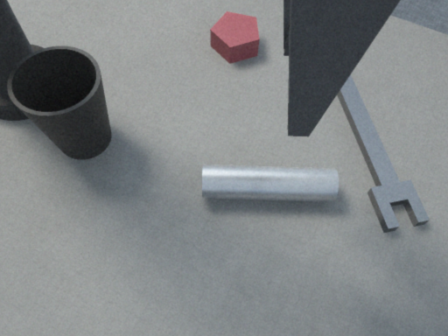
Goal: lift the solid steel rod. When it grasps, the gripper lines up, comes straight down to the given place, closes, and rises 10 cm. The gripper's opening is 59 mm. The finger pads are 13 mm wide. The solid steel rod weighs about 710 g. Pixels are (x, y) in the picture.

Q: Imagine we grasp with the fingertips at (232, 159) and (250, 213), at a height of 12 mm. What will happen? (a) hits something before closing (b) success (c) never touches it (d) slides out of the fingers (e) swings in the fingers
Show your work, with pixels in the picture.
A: Way in: clear.
The fingers overlap it by 19 mm from their tips.
Width at the pads: 35 mm
Once gripped, the pads press on it about 15° from head-on.
Weight: about 710 g
Center of mass: (268, 183), 25 mm horizontally from the middle of where it's gripped
That's more twist than the pads can resist.
Answer: e
